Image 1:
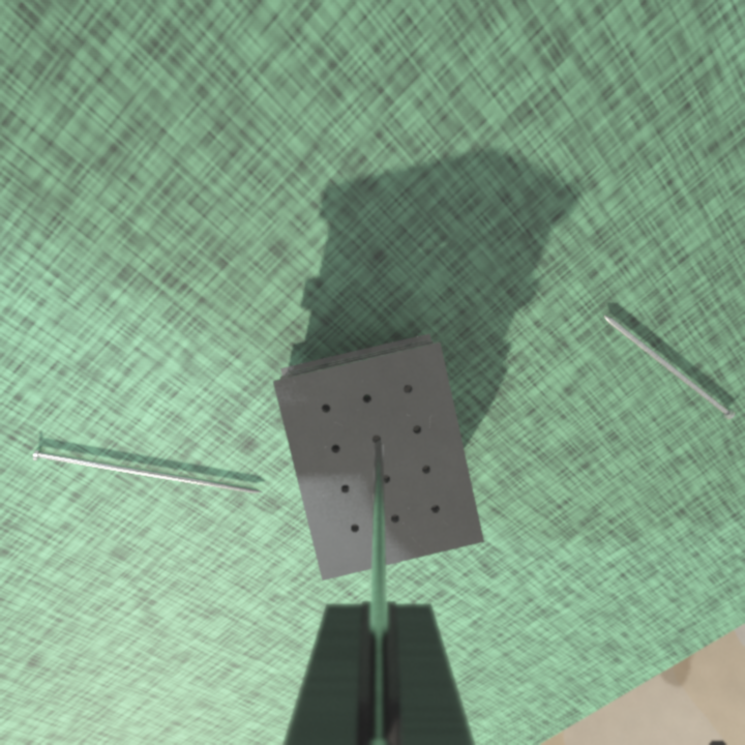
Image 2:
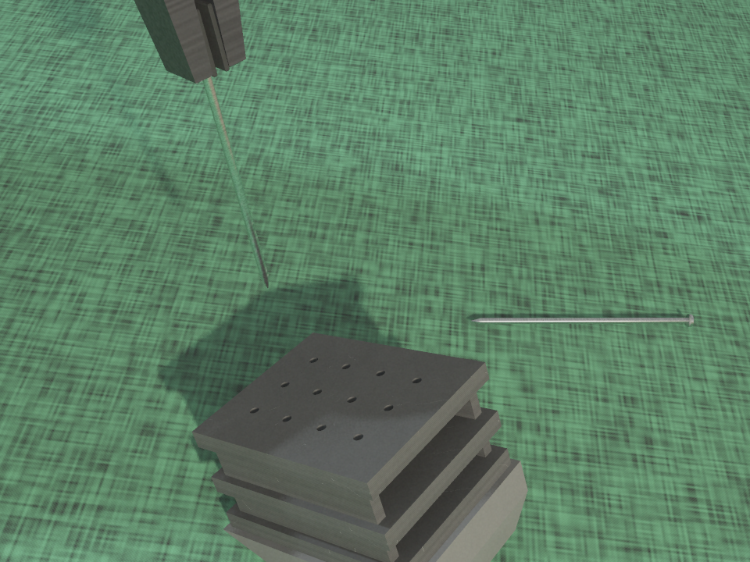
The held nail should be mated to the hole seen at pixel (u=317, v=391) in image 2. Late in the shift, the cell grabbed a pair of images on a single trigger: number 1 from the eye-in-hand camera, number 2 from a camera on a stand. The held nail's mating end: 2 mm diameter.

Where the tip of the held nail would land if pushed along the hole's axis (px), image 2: [303, 386]
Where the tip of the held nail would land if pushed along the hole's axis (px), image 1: [374, 419]
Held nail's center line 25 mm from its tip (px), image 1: [378, 495]
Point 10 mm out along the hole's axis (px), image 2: [305, 358]
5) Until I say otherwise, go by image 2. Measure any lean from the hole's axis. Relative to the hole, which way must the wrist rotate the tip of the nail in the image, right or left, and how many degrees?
Right, 3 degrees
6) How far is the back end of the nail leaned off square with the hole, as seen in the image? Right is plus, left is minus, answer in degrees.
3°
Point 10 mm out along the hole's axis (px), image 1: [377, 446]
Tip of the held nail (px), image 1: [378, 440]
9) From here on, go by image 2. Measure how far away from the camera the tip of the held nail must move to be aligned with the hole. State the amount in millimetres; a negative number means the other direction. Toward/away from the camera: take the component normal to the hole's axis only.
-5
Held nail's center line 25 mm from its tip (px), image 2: [242, 201]
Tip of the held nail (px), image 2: [267, 287]
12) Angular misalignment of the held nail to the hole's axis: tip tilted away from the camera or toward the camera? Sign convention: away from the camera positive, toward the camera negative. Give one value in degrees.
12
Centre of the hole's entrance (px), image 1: [376, 439]
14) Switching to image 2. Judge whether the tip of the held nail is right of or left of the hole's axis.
Left
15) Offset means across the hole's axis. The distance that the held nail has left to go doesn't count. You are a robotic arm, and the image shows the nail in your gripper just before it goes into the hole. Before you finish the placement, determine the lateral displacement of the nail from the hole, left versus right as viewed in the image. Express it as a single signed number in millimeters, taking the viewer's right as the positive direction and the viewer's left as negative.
-3 mm
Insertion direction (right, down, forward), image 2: [0.26, 0.87, 0.42]
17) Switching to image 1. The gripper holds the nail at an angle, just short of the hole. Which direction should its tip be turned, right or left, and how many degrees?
Left, 2 degrees
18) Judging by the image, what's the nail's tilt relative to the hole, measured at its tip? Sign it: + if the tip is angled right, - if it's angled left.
2°
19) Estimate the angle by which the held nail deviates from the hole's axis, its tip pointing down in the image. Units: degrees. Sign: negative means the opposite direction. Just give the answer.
-12
